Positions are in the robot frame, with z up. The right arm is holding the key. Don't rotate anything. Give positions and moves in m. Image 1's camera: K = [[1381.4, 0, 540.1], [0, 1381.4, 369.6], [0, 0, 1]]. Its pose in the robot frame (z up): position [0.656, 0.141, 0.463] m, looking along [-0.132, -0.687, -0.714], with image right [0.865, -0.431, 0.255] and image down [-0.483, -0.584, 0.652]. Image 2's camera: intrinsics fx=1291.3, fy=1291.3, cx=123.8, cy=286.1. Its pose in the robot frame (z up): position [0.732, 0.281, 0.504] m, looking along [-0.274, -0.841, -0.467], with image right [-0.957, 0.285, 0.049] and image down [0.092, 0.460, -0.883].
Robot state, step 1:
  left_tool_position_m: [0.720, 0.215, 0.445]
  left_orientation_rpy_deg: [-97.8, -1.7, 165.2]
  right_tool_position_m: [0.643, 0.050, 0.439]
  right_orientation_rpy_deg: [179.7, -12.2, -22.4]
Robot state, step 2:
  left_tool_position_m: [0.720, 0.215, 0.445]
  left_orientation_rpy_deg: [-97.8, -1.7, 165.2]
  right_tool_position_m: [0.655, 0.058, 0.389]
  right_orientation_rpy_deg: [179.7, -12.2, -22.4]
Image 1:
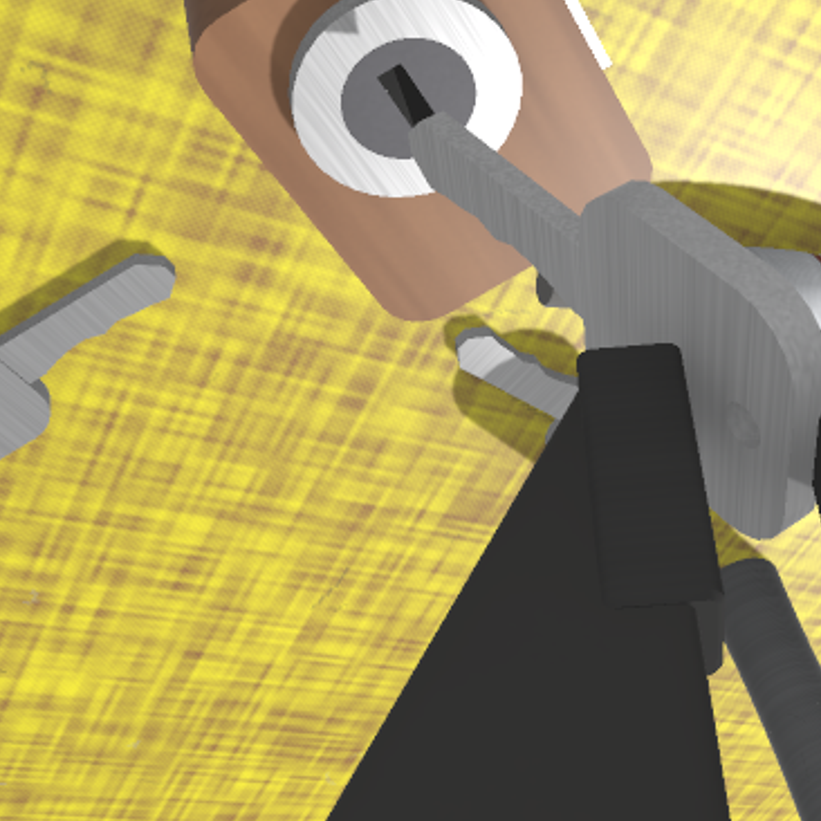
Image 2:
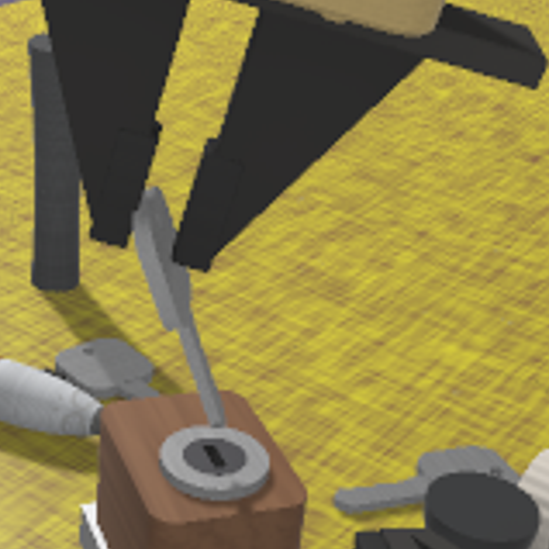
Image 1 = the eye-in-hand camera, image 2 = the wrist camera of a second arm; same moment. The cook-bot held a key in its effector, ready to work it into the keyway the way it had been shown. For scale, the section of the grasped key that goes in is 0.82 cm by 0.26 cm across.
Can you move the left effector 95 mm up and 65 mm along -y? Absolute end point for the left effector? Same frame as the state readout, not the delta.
[0.720, 0.150, 0.540]

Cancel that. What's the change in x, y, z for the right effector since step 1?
[0.012, 0.008, -0.050]

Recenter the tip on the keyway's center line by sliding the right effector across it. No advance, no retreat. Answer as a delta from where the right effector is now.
[0.000, -0.001, 0.000]
